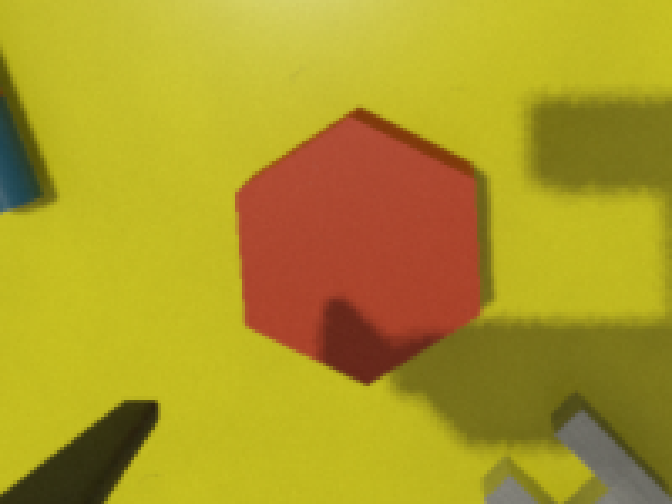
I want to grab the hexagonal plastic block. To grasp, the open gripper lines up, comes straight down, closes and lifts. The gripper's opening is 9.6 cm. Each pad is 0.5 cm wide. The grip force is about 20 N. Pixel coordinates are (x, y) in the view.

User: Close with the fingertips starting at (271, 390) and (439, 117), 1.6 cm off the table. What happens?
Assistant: It's held firmly, and lifts cleanly.
